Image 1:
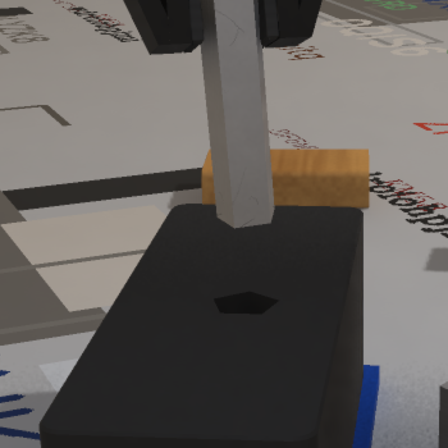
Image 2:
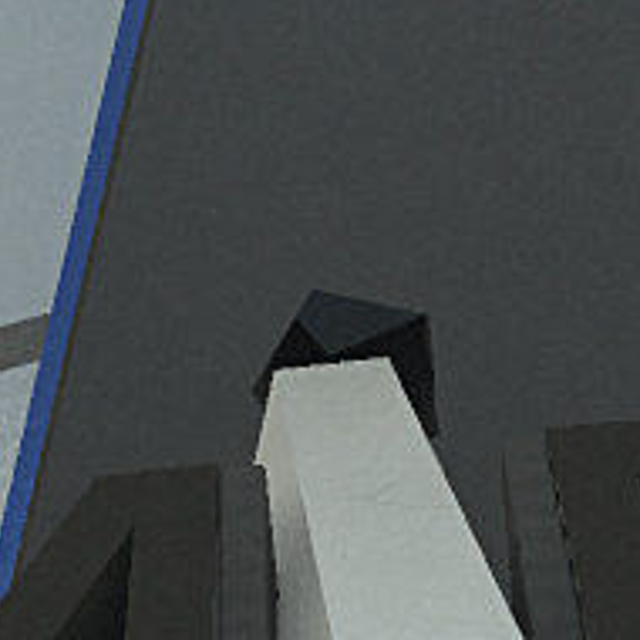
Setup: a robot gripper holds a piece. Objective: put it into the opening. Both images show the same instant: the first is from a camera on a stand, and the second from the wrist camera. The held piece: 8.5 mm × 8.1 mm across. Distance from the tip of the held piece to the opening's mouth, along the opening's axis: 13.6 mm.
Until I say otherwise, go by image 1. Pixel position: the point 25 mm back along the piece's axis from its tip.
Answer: (233, 45)
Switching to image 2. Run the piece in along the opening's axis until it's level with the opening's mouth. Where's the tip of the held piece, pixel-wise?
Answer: (337, 367)
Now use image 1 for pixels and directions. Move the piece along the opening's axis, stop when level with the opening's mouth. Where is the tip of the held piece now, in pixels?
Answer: (250, 305)
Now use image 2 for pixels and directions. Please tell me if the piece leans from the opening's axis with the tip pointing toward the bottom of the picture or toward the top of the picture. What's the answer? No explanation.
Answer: down
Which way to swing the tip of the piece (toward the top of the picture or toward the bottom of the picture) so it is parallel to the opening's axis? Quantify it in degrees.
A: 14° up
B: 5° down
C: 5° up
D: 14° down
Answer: C
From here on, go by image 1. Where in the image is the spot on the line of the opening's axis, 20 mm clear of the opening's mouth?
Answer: (240, 171)
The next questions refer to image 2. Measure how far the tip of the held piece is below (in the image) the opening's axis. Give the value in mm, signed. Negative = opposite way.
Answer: -0.8
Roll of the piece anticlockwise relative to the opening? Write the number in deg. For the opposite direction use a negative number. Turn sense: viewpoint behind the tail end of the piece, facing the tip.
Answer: 19
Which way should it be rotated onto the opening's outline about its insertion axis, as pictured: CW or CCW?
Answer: CW
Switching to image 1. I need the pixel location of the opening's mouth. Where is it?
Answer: (244, 303)
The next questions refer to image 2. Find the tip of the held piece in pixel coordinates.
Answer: (338, 443)
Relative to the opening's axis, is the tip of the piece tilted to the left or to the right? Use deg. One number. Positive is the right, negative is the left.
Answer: -3
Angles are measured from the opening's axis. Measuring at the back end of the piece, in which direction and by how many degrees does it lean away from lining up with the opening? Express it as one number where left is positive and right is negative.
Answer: -3°
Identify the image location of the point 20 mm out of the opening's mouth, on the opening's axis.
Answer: (355, 504)
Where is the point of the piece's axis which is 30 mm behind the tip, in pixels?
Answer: (392, 617)
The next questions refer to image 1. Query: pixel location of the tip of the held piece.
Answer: (247, 216)
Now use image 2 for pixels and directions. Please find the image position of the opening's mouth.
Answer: (352, 382)
